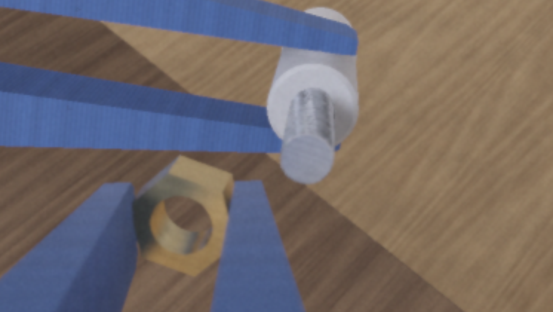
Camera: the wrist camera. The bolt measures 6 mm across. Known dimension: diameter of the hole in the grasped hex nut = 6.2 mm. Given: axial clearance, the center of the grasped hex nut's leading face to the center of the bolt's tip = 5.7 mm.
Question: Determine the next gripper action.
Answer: Tilt the grasped hex nut's rear end 3° right and 3° toward the camera, pivoting on its leading end. Shift the grasped hex nut 10.2 mm right and 6.0 mm toward the camera. Then slide it straight on.

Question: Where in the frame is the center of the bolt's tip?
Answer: (306, 159)

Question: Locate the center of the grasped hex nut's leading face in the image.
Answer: (193, 204)

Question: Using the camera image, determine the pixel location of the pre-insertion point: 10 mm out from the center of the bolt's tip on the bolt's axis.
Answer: (302, 193)

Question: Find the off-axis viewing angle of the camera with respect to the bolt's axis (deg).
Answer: 19°

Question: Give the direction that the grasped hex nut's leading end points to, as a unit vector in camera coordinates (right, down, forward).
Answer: [0.14, -0.27, 0.95]

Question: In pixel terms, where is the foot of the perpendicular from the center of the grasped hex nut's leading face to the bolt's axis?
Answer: (304, 177)

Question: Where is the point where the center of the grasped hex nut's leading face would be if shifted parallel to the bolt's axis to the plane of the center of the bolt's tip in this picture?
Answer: (201, 184)
